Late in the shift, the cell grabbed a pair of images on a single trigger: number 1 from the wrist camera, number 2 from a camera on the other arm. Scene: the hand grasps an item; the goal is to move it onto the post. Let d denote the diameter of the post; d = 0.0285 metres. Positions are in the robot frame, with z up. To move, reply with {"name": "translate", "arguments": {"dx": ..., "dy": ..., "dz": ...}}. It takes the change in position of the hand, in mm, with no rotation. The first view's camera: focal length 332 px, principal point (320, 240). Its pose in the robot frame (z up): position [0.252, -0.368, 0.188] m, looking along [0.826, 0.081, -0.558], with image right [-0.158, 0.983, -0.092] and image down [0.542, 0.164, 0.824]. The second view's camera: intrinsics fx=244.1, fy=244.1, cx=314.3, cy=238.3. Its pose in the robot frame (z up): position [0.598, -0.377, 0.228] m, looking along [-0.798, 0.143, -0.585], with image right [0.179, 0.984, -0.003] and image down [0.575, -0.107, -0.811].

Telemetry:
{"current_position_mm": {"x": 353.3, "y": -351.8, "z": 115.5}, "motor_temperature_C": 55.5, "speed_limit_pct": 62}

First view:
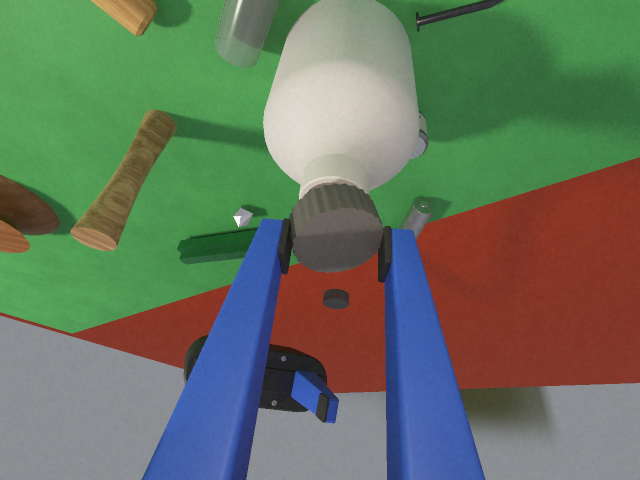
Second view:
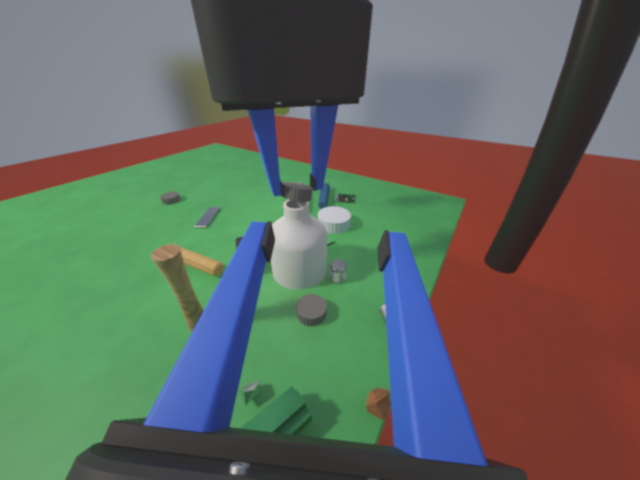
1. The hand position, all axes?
{"x": 353.3, "y": -351.8, "z": 115.5}
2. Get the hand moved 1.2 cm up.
{"name": "translate", "arguments": {"dx": 0.0, "dy": 0.0, "dz": 12.0}}
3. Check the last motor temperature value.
55.5 C
